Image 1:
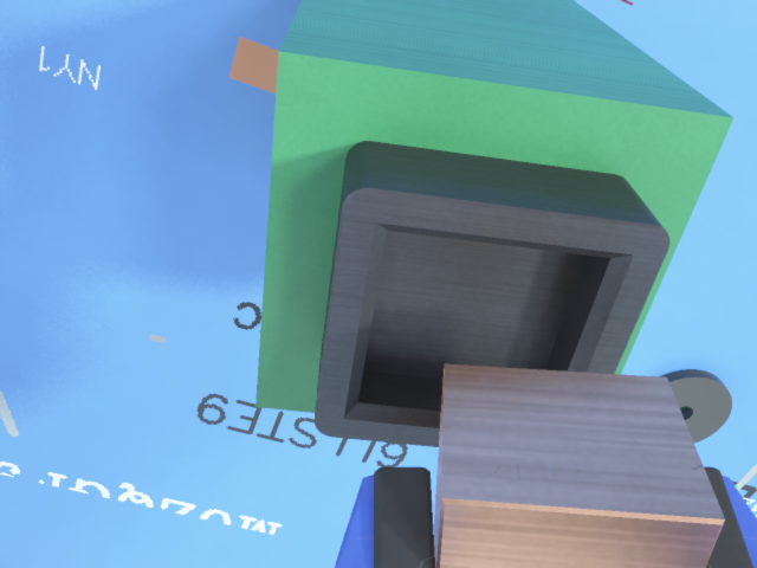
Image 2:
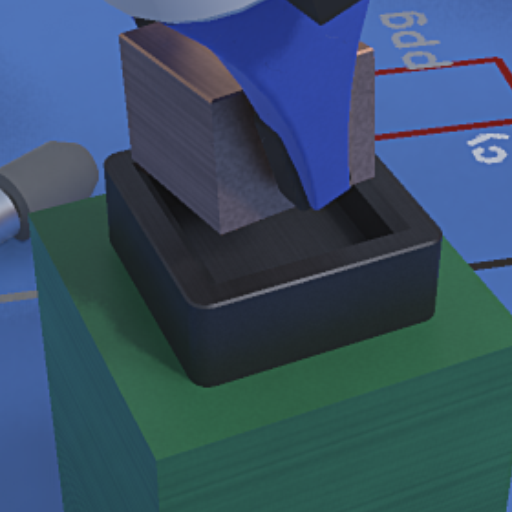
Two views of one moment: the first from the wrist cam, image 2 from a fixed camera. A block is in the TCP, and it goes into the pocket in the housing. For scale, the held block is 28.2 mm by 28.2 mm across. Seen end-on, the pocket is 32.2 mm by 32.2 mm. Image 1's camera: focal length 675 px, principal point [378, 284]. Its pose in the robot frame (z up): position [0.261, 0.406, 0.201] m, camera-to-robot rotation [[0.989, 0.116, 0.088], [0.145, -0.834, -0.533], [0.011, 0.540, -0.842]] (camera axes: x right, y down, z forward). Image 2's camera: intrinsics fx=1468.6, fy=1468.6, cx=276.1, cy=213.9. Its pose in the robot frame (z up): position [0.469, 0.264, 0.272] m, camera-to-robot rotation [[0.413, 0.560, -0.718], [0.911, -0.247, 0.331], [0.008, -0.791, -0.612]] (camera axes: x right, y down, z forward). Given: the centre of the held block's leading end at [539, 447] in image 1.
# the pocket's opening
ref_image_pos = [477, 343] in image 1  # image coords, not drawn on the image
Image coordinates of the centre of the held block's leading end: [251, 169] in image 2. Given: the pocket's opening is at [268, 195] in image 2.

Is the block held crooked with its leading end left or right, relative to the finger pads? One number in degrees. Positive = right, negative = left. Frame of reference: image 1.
5
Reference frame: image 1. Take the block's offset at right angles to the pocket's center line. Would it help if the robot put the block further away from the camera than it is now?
No
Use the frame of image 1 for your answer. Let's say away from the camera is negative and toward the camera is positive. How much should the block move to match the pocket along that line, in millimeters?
+9.9 mm
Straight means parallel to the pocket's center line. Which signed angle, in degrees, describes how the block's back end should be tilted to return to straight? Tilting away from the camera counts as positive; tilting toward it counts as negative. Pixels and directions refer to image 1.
+2°
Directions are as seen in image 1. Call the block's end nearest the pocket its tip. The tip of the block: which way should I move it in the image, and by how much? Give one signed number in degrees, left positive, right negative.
6°
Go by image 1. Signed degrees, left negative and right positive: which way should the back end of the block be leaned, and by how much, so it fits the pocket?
+6°
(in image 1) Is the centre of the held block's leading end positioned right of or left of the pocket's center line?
Right
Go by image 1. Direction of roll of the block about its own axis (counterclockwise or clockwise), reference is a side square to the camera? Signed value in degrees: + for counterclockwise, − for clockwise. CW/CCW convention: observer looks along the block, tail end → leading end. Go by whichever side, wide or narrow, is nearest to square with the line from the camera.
-13
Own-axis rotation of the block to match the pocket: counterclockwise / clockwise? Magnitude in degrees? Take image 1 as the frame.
Clockwise, 8°
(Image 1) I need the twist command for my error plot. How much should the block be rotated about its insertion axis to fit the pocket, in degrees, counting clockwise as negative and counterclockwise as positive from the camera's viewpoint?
-8°
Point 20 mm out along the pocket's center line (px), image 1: [498, 441]
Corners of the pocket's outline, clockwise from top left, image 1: [387, 237], [615, 265], [550, 430], [357, 411]
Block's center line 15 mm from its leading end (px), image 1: [552, 537]
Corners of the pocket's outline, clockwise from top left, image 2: [146, 166], [312, 125], [395, 224], [217, 274]
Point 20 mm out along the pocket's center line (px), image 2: [268, 96]
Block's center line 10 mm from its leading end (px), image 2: [248, 113]
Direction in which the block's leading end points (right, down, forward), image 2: [0.04, 0.84, 0.53]
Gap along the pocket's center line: 1.33 cm
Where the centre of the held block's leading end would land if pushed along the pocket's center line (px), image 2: [251, 234]
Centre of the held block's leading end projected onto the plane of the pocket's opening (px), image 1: [521, 384]
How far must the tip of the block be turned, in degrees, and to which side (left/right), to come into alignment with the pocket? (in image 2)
3 degrees, left
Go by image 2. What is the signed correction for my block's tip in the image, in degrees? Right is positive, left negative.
-3°
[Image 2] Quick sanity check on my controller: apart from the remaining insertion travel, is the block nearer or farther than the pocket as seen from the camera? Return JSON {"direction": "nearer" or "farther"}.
{"direction": "nearer"}
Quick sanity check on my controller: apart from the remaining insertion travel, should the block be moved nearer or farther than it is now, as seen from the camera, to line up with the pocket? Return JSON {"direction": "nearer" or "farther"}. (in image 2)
{"direction": "farther"}
